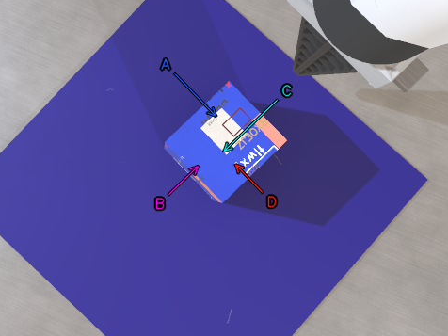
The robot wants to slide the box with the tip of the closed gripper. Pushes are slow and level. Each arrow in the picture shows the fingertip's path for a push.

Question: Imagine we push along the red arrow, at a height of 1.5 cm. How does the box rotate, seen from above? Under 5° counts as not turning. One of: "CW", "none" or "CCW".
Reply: none
